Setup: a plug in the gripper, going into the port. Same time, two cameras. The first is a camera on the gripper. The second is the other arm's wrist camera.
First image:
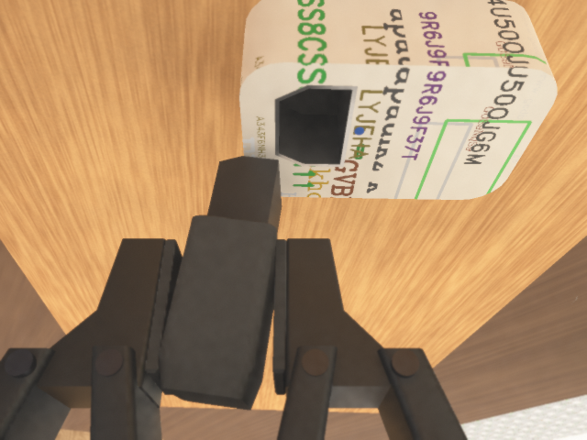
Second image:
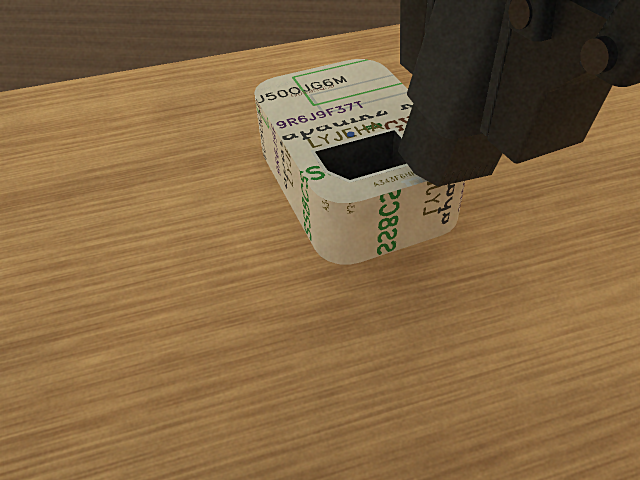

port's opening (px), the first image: (312, 129)
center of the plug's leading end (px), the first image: (252, 181)
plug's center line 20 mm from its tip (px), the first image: (236, 262)
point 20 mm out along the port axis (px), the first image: (314, 209)
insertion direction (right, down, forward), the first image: [0.00, -0.84, 0.55]
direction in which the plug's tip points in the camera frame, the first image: [0.13, -0.90, 0.42]
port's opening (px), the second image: (366, 155)
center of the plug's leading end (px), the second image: (449, 162)
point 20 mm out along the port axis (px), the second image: (369, 82)
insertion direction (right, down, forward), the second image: [0.04, 0.70, 0.71]
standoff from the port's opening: 2.0 mm
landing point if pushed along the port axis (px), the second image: (448, 169)
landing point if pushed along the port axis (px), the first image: (252, 174)
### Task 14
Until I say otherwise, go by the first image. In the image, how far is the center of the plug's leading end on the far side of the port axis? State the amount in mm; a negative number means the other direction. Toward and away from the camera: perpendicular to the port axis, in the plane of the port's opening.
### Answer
15.3
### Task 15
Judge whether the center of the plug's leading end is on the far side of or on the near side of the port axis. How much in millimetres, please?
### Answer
15.3 mm to the far side
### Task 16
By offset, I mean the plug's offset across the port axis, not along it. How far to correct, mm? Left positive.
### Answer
-12.9 mm
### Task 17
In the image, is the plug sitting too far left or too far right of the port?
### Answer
Left
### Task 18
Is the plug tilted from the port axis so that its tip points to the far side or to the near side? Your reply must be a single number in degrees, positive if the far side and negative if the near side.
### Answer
-8
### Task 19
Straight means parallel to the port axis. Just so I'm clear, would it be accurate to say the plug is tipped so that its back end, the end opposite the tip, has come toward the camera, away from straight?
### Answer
No
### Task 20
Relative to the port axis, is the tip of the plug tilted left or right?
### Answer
right
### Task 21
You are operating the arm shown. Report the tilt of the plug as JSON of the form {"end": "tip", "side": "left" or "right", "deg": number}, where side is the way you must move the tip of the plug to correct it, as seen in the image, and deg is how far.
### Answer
{"end": "tip", "side": "left", "deg": 7}
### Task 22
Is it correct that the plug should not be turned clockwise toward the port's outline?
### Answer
No
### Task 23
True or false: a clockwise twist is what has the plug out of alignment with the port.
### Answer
False
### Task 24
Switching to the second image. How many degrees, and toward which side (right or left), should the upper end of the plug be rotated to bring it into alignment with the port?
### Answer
11° to the left
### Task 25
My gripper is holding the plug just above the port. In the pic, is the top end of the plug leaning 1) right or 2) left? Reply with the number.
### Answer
1
